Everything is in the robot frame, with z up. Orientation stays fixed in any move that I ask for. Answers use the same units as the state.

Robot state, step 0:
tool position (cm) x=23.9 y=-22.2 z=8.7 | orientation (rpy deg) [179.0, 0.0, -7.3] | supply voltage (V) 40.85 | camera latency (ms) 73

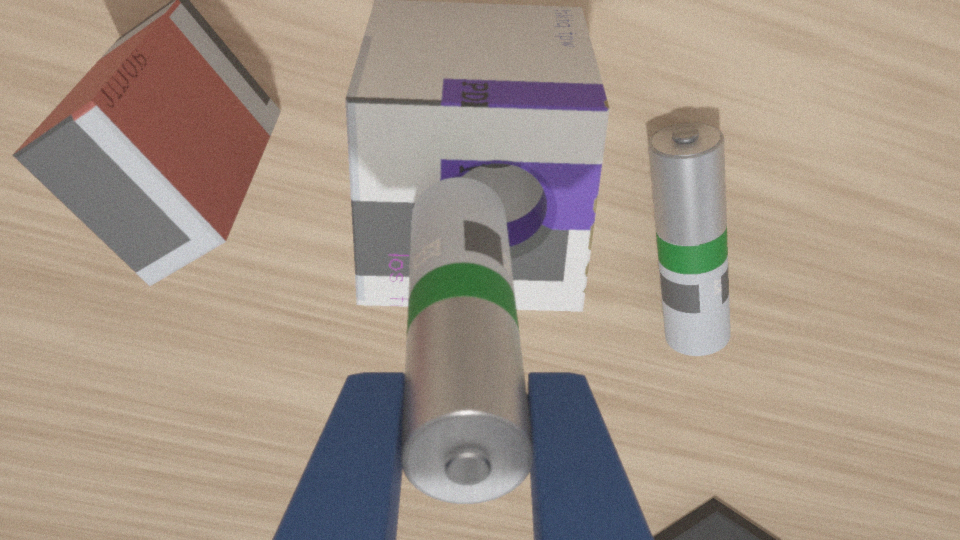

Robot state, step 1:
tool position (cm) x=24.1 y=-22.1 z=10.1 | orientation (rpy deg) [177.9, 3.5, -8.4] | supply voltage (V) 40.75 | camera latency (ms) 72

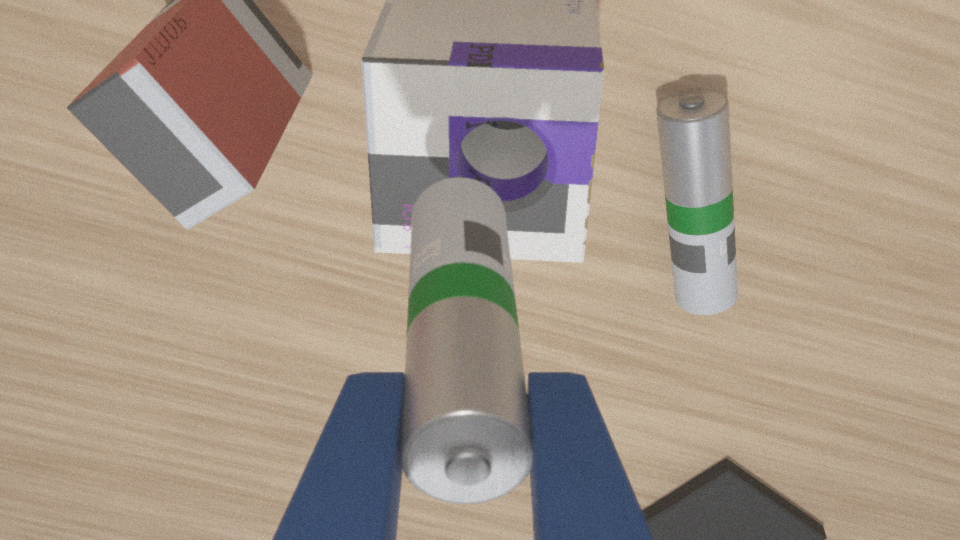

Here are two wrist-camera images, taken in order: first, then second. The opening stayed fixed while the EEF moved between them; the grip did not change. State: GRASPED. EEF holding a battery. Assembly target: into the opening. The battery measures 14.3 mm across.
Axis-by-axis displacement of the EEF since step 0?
x=0.2 y=0.1 z=1.4
